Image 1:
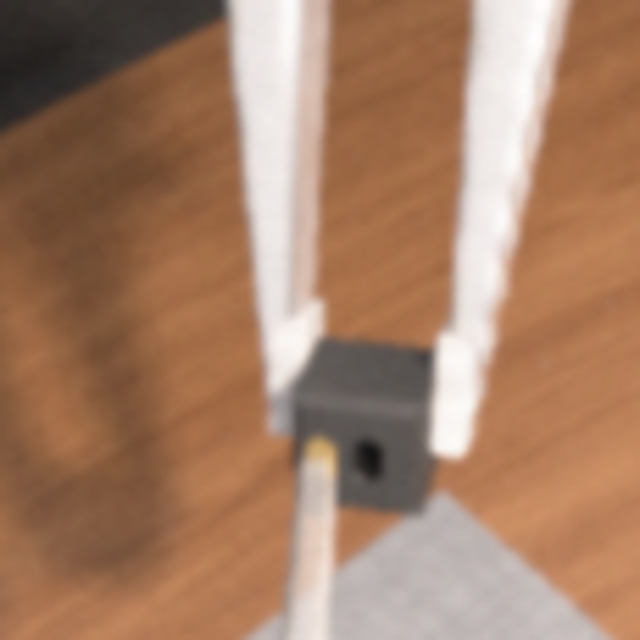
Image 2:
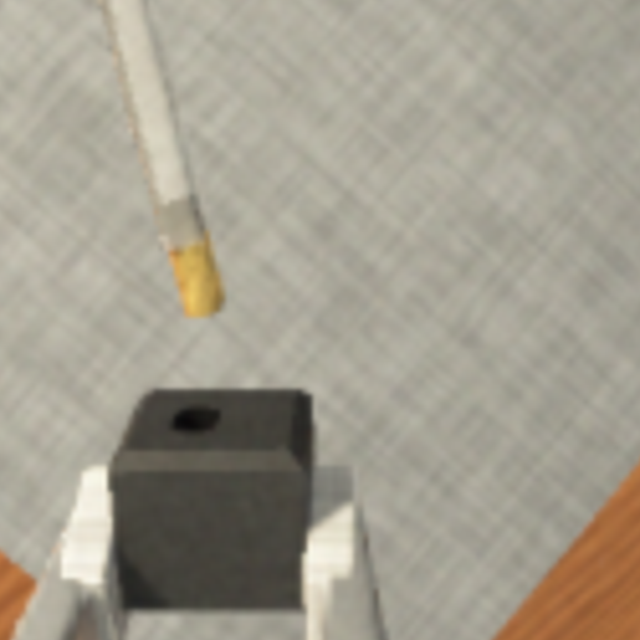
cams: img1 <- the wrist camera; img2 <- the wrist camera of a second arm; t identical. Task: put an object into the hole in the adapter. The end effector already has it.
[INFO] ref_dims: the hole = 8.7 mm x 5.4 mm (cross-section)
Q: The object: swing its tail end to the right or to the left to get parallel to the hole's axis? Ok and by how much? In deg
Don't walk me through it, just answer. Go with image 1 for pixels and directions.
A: left, 9°

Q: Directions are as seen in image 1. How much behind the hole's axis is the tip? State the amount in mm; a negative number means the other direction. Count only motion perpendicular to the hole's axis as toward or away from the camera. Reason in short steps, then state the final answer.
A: Image 1: tip at [320, 459], hole at [368, 460]
Image 2: tip at [205, 305], hole at [196, 419]
Let g be the gap along the axis, d the offset away from image 1's camera, and s the offset to the right in image 1
s ≈ -7.4 mm
In image 1 it looks 2.3 mm out along the axis: 0.6 g + 0.8 d + 0.02 s = 2.3
In image 2 it looks 12.3 mm out along the axis: 0.93 g + 0.33 d + 0.16 s = 12.3
Solving: g = 18.3 mm, d = -10.6 mm
Answer: -10.6

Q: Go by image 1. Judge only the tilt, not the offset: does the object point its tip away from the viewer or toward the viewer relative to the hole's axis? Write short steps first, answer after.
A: If it were straight, the object would be seen about 38° from end-on
It's seen about 31° from end-on
Its tail end leans 38 - 31 = 7° toward the viewer, so its tip points away from the viewer
Answer: away

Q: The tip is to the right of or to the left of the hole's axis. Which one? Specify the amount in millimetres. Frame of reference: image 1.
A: left, 7.4 mm

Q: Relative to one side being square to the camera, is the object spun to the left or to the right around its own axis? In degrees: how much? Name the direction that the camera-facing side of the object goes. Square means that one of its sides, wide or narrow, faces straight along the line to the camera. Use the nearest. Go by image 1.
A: Hard to tell from this view: probably between 20° left and 17° right. A closer look or another angle would help.

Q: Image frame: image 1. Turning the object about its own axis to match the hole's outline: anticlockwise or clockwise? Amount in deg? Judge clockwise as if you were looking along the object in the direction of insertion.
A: Can't tell exactly from this view: probably between 24° clockwise and 11° anticlockwise. I'd look again from closer, or from another side.
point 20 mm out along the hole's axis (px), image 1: [342, 531]
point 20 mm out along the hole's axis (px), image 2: [185, 261]
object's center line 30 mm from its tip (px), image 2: [137, 39]
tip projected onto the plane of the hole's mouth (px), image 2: [215, 459]
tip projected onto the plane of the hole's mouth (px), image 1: [346, 397]
